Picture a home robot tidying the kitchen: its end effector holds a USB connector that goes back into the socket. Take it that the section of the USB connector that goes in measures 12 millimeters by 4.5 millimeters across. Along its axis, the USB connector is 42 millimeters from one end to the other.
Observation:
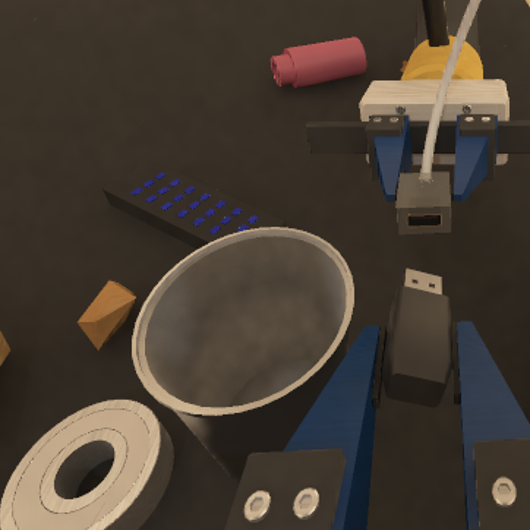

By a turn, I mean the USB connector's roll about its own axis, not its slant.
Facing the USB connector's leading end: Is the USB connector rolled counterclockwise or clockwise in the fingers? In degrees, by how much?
counterclockwise, 19.2°
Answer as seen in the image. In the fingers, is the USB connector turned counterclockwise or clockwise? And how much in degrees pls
clockwise, 19.2°
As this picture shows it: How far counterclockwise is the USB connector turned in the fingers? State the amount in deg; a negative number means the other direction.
-19.2
